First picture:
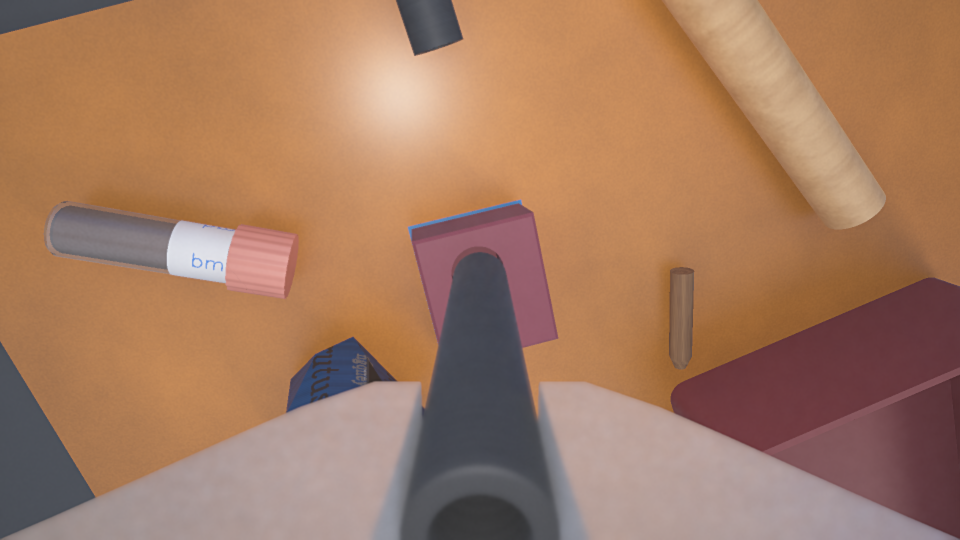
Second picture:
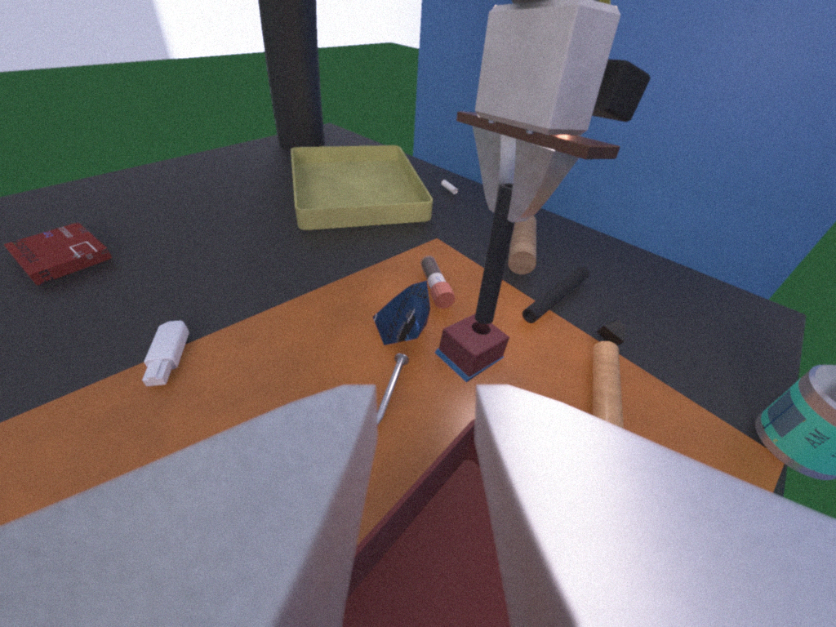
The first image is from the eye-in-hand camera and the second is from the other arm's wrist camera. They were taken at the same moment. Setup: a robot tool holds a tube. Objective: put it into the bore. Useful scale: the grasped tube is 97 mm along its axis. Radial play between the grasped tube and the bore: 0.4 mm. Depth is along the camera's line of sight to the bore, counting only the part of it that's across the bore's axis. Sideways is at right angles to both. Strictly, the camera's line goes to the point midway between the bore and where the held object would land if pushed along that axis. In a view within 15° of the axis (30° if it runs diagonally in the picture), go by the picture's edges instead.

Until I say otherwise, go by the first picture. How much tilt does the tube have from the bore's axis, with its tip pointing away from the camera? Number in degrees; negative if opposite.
+4.2

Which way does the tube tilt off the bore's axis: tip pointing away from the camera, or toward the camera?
away

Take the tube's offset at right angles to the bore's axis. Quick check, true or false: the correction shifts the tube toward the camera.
False

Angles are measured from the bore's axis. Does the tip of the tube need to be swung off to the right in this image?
No.

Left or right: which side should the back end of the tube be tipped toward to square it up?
Right
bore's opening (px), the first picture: [478, 272]
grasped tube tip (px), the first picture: [479, 278]
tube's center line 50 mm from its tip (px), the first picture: [479, 346]
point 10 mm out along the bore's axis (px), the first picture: [482, 281]
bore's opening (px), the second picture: [481, 328]
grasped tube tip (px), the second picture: [483, 318]
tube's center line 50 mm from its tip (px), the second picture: [496, 256]
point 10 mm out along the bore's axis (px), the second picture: [484, 318]
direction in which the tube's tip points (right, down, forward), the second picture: [-0.09, 0.85, 0.52]
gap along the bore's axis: 9 mm
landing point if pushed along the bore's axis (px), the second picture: [481, 327]
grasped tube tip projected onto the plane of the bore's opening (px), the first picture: [476, 270]
